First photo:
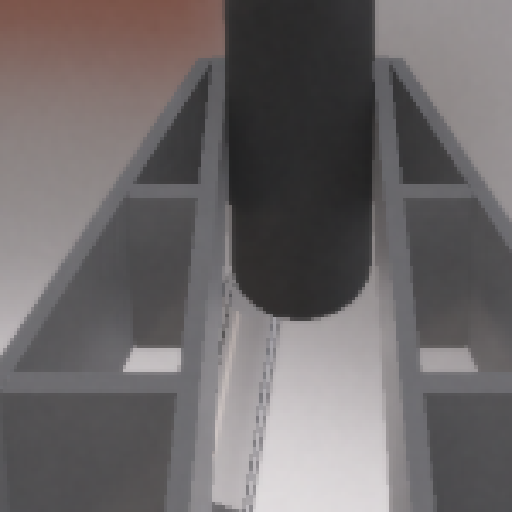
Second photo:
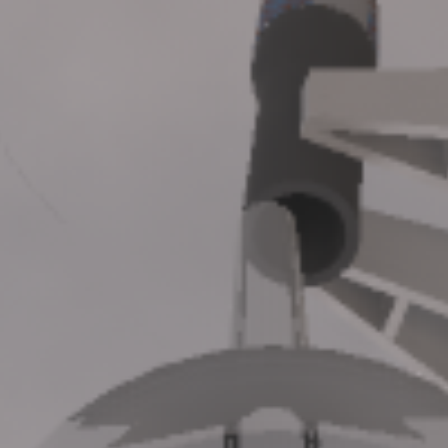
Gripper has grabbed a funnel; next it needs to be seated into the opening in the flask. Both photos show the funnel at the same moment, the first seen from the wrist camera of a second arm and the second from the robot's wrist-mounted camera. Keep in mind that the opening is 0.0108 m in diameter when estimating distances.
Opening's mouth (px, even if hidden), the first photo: (301, 258)
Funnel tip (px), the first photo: (254, 290)
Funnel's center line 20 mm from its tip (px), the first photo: (230, 432)
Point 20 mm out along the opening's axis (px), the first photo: (302, 405)
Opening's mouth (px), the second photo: (299, 234)
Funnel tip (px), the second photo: (266, 229)
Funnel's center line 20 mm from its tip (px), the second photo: (268, 311)
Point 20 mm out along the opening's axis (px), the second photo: (291, 333)
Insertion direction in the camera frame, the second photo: [0.06, -0.29, 0.96]
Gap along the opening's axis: 10 mm
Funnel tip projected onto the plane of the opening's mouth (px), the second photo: (271, 184)
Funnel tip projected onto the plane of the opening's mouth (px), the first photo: (252, 216)

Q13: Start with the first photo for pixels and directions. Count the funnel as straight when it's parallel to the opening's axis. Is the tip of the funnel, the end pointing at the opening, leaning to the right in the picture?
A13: Yes

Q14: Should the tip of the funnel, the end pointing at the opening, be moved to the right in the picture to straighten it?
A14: No

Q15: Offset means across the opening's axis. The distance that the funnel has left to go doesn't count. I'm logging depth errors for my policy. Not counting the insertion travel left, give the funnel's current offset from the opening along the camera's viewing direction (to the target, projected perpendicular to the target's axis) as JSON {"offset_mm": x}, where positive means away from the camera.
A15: {"offset_mm": 5}

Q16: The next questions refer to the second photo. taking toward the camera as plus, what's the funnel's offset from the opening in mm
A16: +6 mm

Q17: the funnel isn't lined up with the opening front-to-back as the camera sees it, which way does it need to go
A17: back, away from the camera

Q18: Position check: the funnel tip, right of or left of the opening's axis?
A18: Left

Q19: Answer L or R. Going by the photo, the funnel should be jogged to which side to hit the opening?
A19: R
